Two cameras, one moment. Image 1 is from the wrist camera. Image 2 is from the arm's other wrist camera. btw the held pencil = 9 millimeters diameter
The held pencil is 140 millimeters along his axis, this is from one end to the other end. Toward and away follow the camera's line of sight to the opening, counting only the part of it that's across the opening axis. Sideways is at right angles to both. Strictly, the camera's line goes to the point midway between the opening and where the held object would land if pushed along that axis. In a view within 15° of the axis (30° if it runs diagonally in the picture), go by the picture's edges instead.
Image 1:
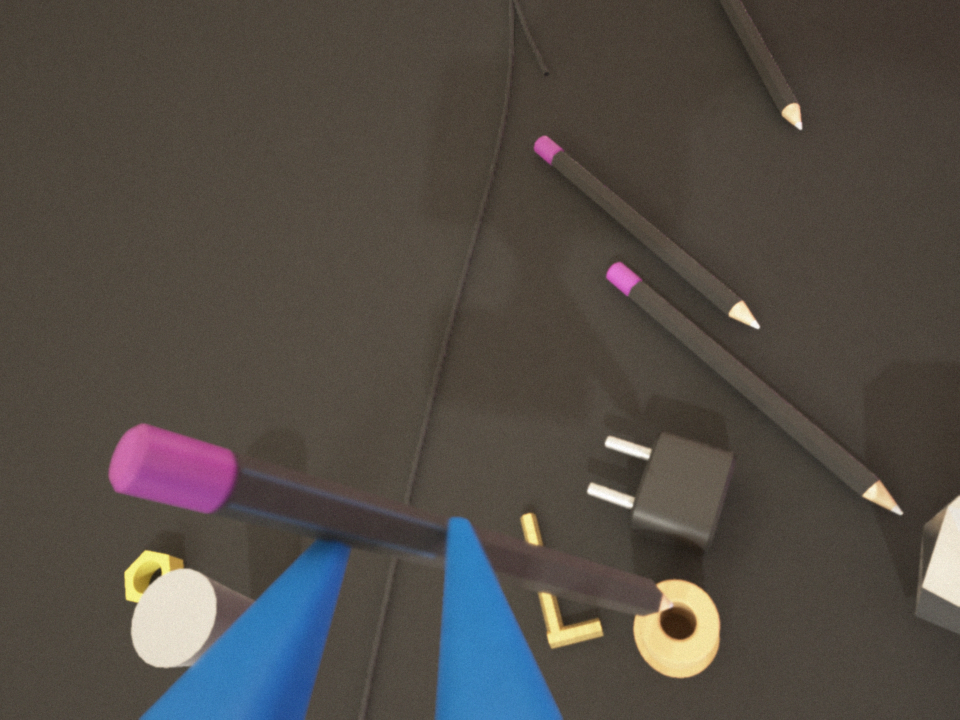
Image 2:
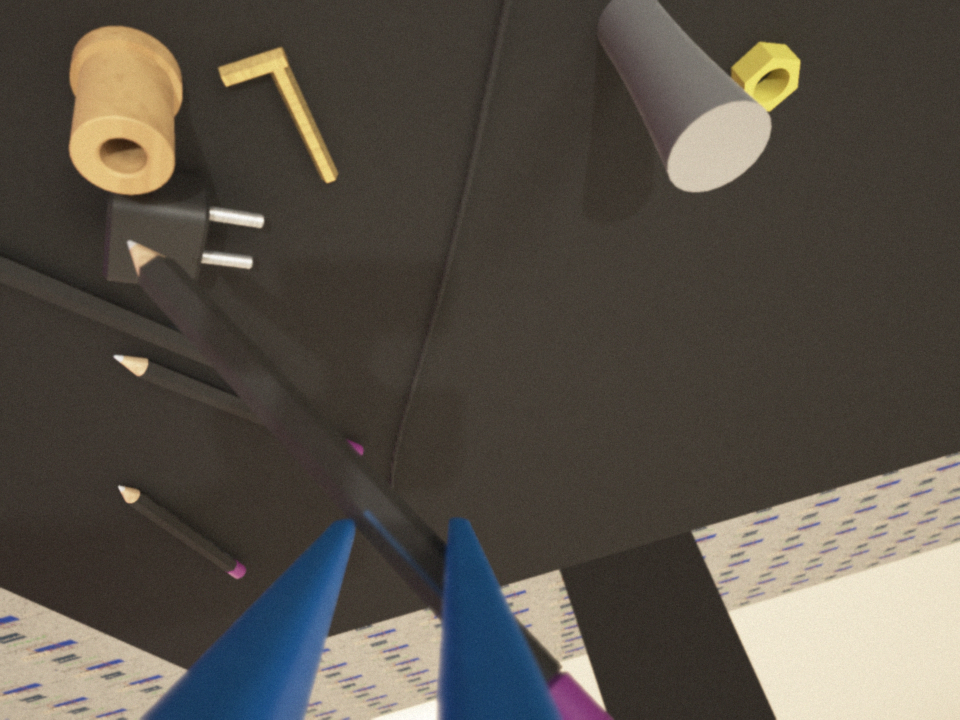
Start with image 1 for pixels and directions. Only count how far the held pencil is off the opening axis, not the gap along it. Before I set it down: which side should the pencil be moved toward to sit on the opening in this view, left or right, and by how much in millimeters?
Right, 2 millimeters

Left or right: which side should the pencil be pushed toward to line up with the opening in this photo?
right

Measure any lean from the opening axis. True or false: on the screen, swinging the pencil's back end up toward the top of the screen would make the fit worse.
True

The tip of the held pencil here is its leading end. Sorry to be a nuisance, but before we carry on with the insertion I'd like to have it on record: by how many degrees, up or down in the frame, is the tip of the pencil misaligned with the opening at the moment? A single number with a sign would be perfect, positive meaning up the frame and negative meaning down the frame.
-2°

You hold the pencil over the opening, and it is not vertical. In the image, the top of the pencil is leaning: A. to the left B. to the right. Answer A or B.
A
